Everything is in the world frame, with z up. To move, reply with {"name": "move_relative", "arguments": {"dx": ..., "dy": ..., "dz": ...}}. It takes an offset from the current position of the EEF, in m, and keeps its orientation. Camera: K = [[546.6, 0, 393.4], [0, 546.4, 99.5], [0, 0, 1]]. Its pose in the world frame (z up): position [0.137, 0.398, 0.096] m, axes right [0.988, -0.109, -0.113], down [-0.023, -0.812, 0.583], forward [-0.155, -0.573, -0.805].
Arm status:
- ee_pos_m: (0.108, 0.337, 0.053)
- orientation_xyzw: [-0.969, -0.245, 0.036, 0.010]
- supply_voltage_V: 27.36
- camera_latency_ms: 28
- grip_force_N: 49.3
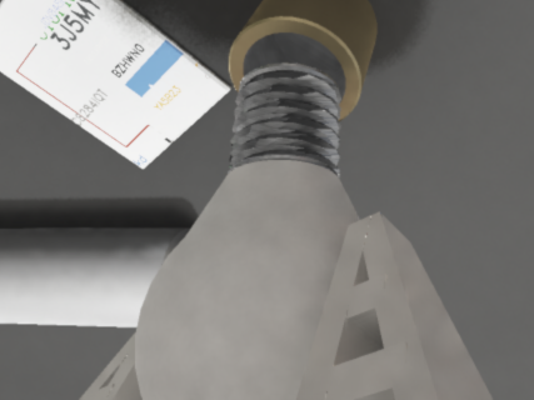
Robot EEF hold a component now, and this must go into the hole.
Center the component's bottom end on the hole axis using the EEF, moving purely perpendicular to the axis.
{"name": "move_relative", "arguments": {"dx": -0.001, "dy": -0.001, "dz": 0.000}}

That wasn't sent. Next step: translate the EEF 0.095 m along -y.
{"name": "move_relative", "arguments": {"dx": 0.000, "dy": -0.095, "dz": 0.000}}
